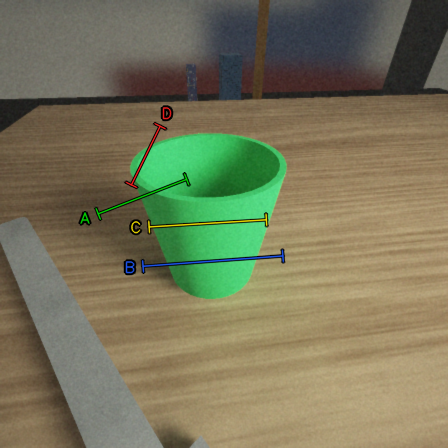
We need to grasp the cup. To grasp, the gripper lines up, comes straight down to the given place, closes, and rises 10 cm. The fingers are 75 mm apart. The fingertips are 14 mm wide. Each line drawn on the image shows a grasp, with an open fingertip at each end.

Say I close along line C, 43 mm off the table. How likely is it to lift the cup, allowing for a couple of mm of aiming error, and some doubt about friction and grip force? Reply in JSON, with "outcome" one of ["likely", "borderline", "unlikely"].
{"outcome": "unlikely"}
